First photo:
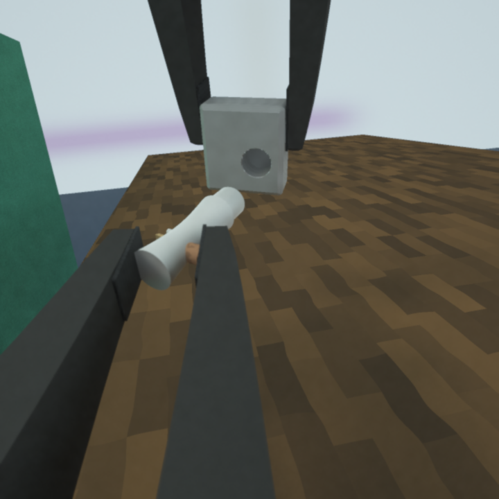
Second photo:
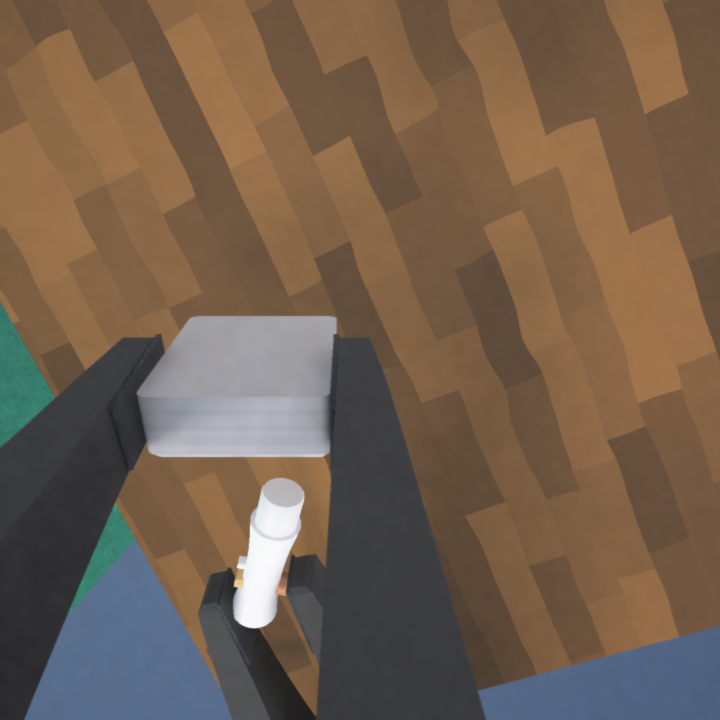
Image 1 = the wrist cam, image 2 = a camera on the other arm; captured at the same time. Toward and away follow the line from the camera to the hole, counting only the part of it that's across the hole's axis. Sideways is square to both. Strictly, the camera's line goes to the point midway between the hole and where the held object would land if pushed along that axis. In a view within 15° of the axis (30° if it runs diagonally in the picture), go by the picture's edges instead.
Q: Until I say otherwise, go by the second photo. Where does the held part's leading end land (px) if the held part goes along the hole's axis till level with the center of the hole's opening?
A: (276, 394)
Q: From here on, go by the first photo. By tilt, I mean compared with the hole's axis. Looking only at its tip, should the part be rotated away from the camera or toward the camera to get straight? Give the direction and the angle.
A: Away from the camera, 8°
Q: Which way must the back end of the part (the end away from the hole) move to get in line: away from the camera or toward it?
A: Toward it
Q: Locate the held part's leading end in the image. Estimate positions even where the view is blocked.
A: (231, 200)
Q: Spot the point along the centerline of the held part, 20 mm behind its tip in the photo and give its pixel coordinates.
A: (204, 224)
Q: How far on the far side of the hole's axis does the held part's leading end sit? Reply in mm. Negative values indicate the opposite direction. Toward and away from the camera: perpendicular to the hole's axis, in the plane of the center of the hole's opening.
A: 4.2
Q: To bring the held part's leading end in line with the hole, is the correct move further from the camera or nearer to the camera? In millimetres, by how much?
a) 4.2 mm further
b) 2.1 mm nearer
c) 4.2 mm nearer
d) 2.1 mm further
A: c
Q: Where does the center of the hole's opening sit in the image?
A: (256, 163)
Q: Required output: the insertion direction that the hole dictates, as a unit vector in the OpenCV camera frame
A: [0.24, -0.56, 0.80]
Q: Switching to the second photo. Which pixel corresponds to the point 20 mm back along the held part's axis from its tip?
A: (270, 542)
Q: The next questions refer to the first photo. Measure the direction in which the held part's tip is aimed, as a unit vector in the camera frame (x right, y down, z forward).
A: [0.47, -0.52, 0.71]
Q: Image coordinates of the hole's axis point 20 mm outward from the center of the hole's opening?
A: (245, 181)
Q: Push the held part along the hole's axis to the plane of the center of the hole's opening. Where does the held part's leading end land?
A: (250, 169)
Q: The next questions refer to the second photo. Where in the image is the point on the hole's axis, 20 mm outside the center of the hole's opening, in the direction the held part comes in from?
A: (290, 464)
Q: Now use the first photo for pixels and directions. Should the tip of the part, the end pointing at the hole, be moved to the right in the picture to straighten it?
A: No
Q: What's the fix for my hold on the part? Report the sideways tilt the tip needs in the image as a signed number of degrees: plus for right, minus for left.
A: -12°
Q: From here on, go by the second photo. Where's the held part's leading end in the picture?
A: (283, 492)
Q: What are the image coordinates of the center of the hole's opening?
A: (286, 400)
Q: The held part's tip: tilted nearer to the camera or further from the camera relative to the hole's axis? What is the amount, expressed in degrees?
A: nearer, 3°
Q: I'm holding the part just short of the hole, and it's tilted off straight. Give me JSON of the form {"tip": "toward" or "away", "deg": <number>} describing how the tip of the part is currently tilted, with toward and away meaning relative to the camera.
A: {"tip": "toward", "deg": 3}
